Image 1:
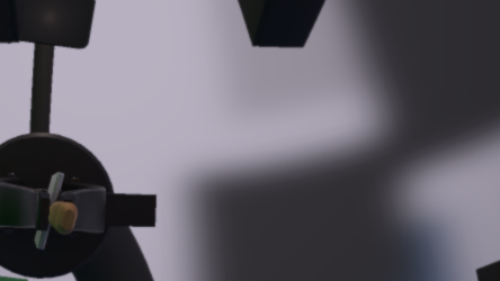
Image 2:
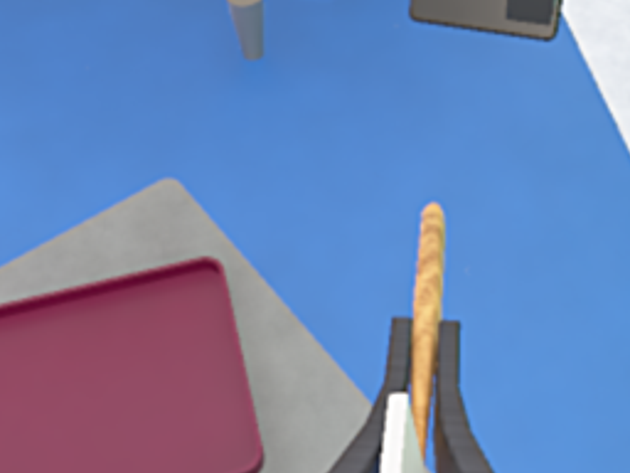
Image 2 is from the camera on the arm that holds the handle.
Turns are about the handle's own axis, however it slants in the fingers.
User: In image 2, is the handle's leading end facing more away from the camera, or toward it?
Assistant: away
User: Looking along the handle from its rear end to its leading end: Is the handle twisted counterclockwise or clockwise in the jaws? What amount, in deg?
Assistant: counterclockwise, 12 degrees
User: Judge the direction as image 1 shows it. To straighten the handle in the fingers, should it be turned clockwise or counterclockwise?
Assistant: counterclockwise
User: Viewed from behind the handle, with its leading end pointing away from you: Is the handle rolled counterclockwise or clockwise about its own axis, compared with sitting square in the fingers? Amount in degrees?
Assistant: counterclockwise, 12 degrees
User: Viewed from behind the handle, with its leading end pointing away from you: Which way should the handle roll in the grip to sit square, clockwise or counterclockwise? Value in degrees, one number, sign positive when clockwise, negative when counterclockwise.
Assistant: 12
